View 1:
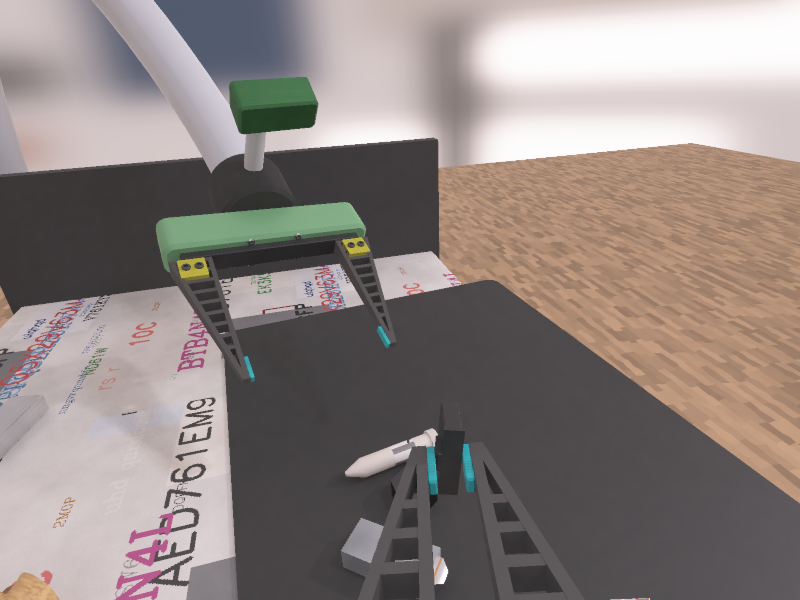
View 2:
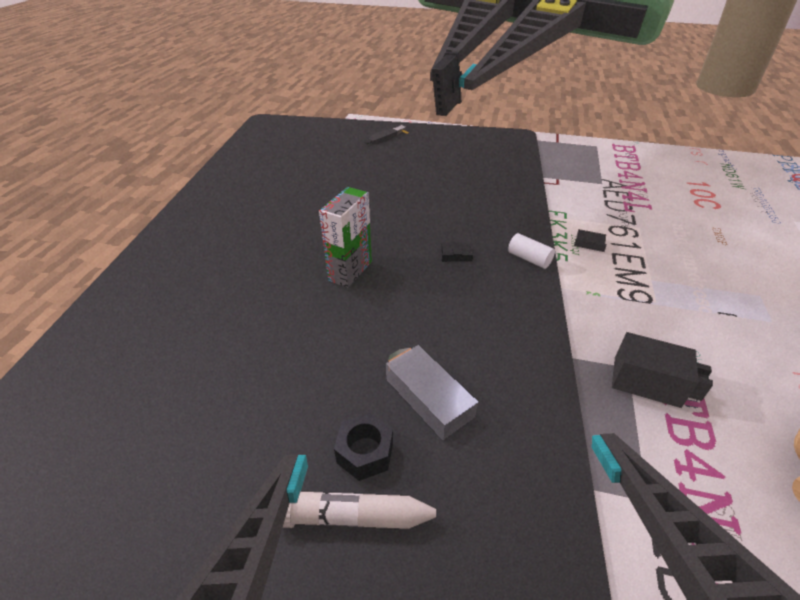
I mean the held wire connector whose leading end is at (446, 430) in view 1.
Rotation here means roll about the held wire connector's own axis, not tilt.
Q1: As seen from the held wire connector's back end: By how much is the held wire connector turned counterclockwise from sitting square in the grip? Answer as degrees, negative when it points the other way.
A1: -8
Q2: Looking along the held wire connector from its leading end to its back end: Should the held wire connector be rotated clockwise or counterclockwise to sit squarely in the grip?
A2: Clockwise
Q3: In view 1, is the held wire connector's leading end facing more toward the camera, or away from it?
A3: Away
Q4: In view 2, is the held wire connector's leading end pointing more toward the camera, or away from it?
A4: Toward
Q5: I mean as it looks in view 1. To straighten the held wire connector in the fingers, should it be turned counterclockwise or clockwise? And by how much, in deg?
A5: 8° counterclockwise
